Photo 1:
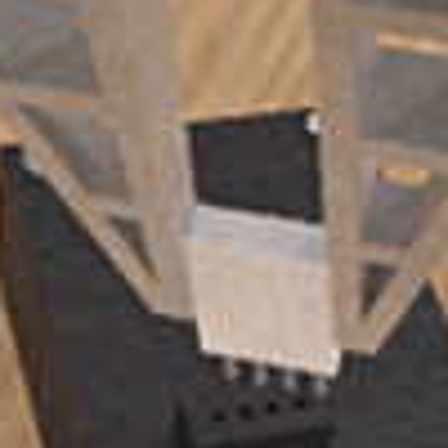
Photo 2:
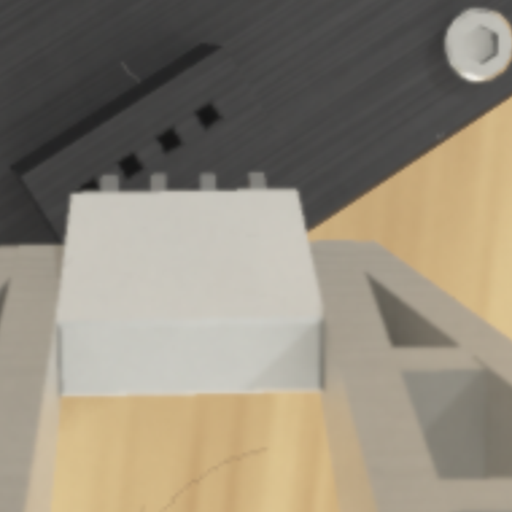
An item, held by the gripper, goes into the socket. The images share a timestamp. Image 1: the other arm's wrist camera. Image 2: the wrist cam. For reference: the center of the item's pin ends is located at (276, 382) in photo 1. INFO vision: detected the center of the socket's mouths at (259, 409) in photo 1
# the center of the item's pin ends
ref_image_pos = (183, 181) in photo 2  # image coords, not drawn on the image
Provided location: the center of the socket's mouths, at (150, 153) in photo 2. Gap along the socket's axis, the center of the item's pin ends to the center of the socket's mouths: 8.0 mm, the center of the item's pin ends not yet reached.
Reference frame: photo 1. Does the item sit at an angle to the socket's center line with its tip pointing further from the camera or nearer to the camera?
further
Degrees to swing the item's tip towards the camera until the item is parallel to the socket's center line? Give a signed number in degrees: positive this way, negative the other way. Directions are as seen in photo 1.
12.2
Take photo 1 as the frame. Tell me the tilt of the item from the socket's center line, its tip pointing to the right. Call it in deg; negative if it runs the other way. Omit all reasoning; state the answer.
9.3
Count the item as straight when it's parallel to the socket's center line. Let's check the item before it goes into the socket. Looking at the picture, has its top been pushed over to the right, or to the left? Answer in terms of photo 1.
Left
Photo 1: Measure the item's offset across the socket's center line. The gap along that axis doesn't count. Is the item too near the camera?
Yes
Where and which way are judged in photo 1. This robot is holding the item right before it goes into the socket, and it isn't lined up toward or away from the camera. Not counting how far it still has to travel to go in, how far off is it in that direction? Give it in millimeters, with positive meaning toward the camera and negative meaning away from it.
+1.4 mm
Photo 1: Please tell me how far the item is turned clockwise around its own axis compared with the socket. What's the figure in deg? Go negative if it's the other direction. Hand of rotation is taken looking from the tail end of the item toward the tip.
30.3
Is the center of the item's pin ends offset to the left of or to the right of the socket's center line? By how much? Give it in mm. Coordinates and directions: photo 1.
1.1 mm right
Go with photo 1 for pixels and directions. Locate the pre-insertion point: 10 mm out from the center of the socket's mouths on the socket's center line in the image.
(273, 360)
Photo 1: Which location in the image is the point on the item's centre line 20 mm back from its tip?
(268, 299)
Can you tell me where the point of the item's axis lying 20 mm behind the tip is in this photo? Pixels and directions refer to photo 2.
(187, 278)
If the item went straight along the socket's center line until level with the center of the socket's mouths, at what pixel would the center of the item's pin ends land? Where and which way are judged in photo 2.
(164, 171)
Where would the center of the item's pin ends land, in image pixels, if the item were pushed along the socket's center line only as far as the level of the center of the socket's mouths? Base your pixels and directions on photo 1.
(265, 420)
